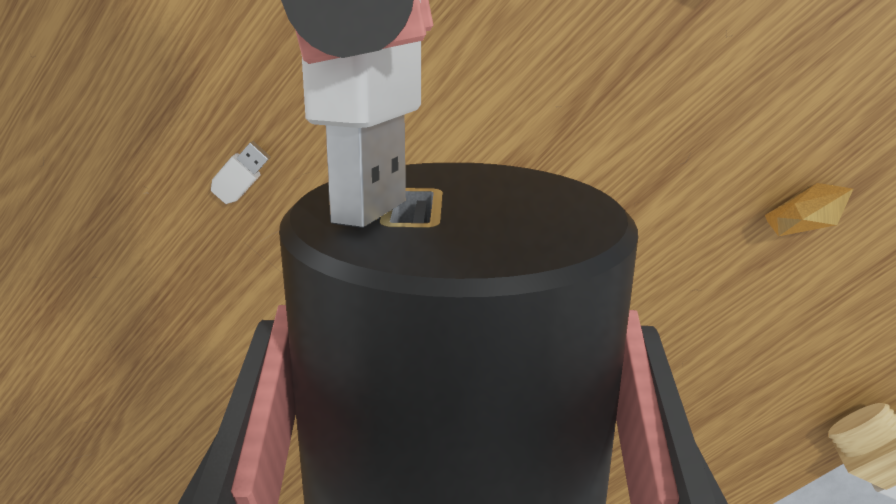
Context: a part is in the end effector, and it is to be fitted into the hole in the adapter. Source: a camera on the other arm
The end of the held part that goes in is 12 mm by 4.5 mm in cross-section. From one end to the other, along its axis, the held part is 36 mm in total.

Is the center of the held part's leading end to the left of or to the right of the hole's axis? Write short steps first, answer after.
Tip at [370, 212], hole at [412, 206]
Gap along the axis ≈ 0.5 mm
Pushed straight in, it lands at [370, 216]
Its miss has a component of 42.9 px to the left
Scale that way ≈ 7.9 px/mm
Offset = 42.9 / 7.9 = 5.4 mm
Answer: Left
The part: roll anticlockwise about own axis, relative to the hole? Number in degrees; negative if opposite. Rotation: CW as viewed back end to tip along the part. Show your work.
Across its tip, its midline runs from [354, 210] to [386, 214]
Matched to the hole, that would run from [352, 212] to [388, 212]
So it's rolled about 20° clockwise
Answer: -20
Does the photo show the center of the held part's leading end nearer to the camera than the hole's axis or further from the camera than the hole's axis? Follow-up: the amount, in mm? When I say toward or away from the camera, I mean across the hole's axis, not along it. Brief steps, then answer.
Tip at [370, 212], hole at [412, 206]
Gap along the axis ≈ 0.5 mm
Pushed straight in, it lands at [370, 216]
Its miss has a component of 8.7 px nearer to the camera
Scale that way ≈ 2.68 px/mm
Offset = 8.7 / 2.68 = 3.2 mm
Answer: Nearer, 3.2 mm
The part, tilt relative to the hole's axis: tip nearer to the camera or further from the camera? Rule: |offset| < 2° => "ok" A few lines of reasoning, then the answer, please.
Tip at [370, 212]
10 mm back along its center line: [367, 132]
If it were straight, that would be at [367, 133]
The difference has a component of 1.0 px further from the camera
At about 2.02 px/mm, that's 1.0 / 2.02 = 0.5 mm
Its back end leans asin(0.5 / 10) = 3° that way, so its tip points nearer to the camera
Answer: Nearer
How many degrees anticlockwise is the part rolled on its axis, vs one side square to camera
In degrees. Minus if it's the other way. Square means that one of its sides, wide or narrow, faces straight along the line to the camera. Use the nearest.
-28
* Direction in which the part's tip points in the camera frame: [-0.01, 0.94, 0.35]
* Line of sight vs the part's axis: 73°
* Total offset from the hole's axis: 6.3 mm
